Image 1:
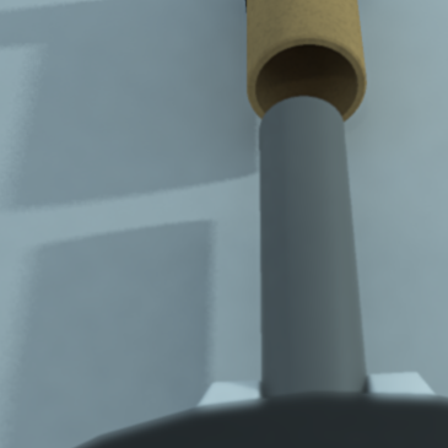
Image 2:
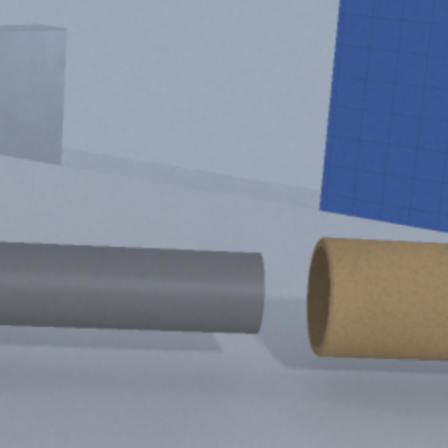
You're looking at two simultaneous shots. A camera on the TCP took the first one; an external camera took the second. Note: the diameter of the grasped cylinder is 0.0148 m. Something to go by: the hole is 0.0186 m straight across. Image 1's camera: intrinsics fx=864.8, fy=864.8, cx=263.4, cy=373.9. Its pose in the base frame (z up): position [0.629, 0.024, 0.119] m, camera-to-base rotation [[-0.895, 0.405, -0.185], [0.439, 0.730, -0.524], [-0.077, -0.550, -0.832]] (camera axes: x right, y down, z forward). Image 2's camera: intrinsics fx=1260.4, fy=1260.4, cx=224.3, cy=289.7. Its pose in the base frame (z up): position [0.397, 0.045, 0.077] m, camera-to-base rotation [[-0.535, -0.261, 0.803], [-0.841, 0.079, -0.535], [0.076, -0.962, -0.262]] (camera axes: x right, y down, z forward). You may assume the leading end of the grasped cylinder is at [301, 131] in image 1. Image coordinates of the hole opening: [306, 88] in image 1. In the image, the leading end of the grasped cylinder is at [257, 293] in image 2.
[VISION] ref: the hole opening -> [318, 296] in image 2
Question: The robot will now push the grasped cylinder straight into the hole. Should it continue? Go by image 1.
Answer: Yes. It's lined up and straight, so guide it straight in.
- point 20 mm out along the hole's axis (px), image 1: [310, 166]
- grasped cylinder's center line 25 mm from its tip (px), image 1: [307, 239]
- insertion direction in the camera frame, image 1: [-0.01, -0.83, 0.55]
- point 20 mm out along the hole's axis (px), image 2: [209, 292]
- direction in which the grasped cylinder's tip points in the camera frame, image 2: [0.99, 0.04, 0.14]
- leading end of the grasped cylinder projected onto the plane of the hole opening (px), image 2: [316, 295]
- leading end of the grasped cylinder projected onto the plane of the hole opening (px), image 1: [299, 90]
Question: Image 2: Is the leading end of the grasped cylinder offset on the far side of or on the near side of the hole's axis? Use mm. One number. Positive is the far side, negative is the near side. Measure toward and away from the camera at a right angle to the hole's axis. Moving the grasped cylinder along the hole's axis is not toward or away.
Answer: +1
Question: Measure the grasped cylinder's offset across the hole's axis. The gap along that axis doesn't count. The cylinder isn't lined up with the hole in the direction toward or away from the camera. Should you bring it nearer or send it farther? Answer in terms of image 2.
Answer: Nearer
